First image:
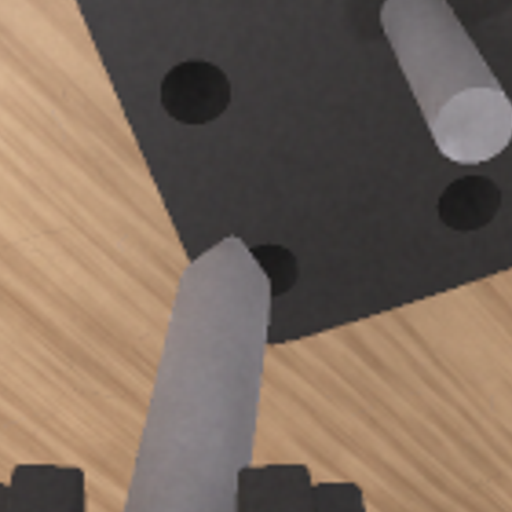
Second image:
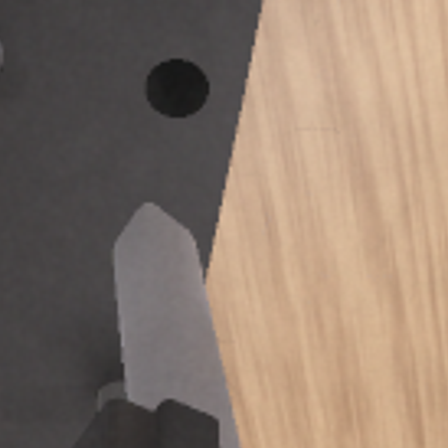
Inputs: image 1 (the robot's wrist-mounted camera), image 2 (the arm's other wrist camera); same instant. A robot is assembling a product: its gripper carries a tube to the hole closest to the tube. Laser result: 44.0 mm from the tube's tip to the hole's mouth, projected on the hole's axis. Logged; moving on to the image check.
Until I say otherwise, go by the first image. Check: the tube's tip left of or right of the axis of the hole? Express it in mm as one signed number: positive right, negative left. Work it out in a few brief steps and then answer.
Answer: Leading end at (232,245), hole at (195,92)
Gap along the axis ≈ 44.0 mm
Pushed straight in, it lands at (216,90)
Its miss has a component of 21.2 px right
Scale that way ≈ 6.41 px/mm
Offset = 21.2 / 6.41 = 3.3 mm
Answer: 3.3
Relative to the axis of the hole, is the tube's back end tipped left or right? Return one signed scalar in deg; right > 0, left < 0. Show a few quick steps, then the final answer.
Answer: Leading end at (232,245)
30 mm back along its center line: (203,407)
If it were straight, that would be at (248,409)
The difference has a component of 44.6 px left
At about 10.11 px/mm, that's 44.6 / 10.11 = 4.4 mm
Its back end leans asin(4.4 / 30) = 8° that way, so its leading end points right
Answer: -8
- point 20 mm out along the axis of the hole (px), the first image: (199,154)
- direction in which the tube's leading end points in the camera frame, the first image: [0.15, -0.35, 0.92]
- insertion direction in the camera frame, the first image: [0.00, -0.36, 0.93]
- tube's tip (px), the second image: (148,210)
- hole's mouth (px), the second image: (177,88)
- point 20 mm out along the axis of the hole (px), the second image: (174,139)
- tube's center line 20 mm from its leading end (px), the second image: (163,305)
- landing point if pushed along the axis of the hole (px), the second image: (159,82)
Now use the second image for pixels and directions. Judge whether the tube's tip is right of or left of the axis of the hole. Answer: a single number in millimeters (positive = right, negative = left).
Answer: -3.1
